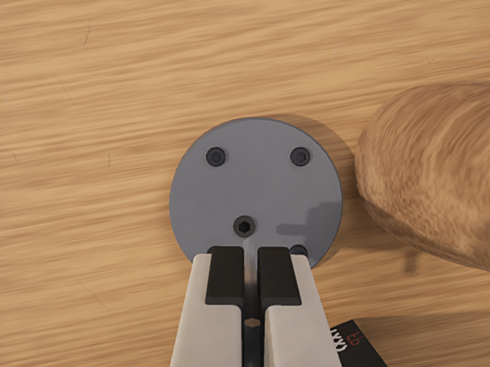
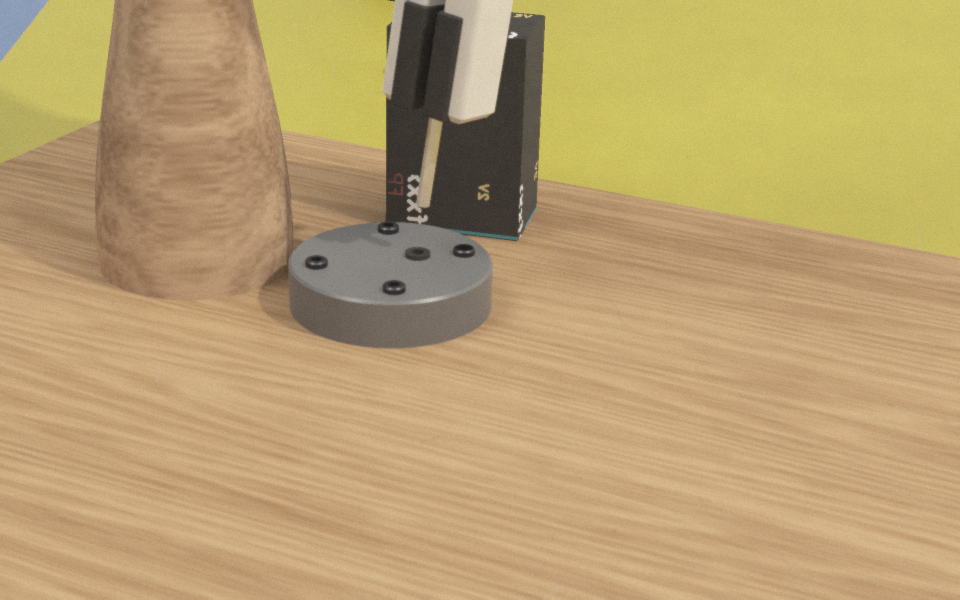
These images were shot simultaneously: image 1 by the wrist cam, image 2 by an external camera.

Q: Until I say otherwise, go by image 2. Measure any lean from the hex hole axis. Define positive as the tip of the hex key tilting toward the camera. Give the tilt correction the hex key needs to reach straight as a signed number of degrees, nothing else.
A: -2
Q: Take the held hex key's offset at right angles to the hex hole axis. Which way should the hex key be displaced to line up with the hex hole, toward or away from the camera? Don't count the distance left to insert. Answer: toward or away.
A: toward
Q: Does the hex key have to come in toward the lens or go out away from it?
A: in
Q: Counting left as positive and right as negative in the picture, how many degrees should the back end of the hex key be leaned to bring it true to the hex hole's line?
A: 8°
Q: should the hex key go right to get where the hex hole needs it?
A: no
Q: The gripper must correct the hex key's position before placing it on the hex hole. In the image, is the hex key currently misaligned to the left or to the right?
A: To the right
